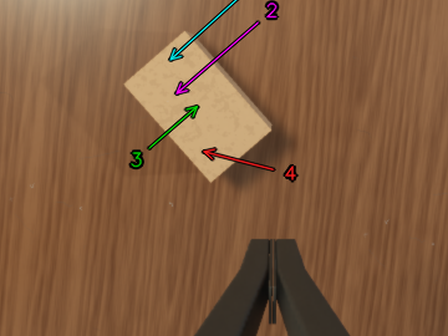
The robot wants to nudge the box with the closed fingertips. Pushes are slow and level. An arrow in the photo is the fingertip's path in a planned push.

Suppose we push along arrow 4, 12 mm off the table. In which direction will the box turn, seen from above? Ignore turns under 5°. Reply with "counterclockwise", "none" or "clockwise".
clockwise
